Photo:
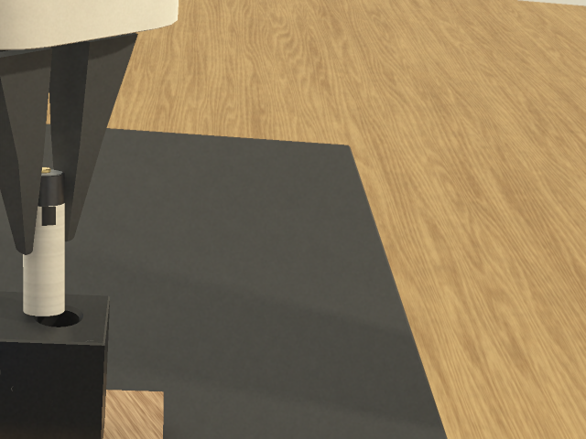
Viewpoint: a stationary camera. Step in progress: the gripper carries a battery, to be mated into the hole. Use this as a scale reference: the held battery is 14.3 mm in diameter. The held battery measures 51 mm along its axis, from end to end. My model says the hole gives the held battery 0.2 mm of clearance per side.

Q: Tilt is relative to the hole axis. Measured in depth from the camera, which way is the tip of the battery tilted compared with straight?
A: Toward the camera

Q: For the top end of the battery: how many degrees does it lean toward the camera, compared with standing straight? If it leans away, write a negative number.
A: -11°

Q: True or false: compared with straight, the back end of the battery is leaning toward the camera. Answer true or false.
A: false

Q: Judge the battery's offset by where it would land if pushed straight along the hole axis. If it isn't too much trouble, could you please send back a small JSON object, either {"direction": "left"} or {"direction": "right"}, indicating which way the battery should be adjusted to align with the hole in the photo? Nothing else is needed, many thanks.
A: {"direction": "right"}
